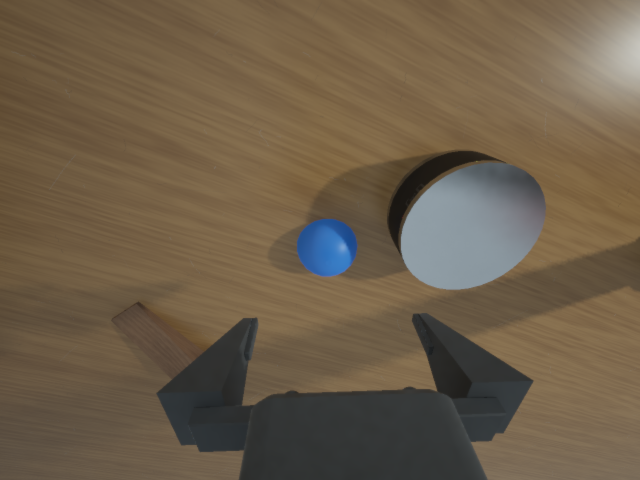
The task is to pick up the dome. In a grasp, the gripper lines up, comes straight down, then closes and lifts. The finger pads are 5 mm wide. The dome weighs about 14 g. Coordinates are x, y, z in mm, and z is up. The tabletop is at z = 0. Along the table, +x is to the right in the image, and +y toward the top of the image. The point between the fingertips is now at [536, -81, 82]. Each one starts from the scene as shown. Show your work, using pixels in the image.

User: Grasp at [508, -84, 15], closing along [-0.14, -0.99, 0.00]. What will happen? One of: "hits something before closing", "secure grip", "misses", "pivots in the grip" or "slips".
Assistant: Open fingertips: [282, 294] and [291, 202]
Their height above the table: 15 mm
Way in: clear.
Between the pads: nothing. They close 10 mm to the side of it.
Answer: misses

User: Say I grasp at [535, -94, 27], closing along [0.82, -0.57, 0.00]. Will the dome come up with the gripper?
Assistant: Open fingertips: [279, 248] and [369, 297]
Their height above the table: 27 mm
Way in: clear.
Between the pads: nothing. They close 5 mm short of it.
Answer: No.
